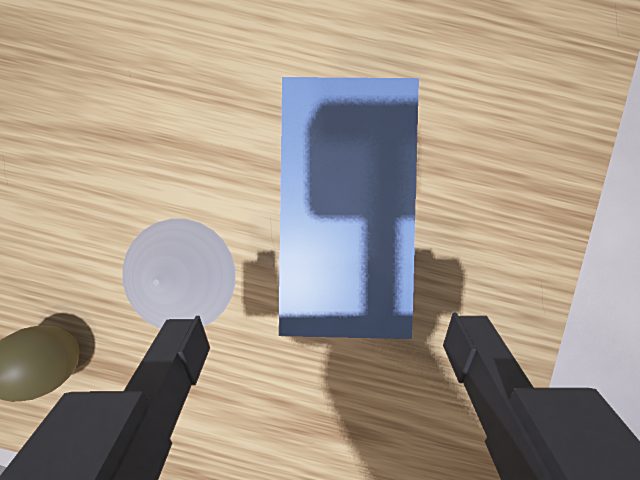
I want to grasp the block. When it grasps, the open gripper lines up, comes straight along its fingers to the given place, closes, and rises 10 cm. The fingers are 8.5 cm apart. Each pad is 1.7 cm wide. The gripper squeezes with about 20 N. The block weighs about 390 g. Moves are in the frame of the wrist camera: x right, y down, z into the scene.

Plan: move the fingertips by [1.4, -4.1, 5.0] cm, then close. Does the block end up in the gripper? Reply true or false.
true

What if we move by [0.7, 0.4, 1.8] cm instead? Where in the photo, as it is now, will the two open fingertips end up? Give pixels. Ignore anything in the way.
[240, 327] and [446, 325]

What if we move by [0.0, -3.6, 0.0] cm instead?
[205, 229] and [447, 226]
